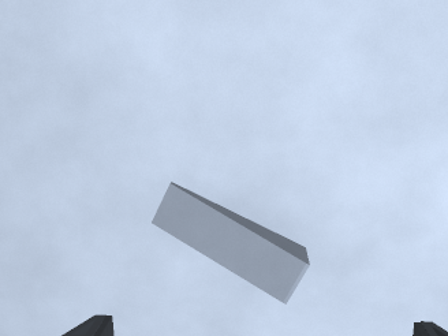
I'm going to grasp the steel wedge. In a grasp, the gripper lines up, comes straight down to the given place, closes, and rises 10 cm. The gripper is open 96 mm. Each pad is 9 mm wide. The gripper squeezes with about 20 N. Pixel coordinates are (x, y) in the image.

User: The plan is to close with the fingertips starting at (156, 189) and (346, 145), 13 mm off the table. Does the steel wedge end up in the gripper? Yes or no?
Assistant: No
